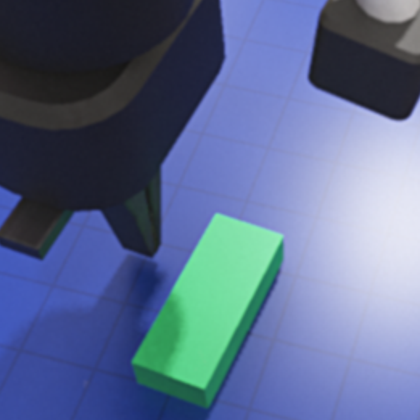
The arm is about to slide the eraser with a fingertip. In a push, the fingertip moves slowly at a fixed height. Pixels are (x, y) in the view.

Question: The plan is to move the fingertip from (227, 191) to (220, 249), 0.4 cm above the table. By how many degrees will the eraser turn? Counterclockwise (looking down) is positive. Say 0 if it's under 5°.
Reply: 0
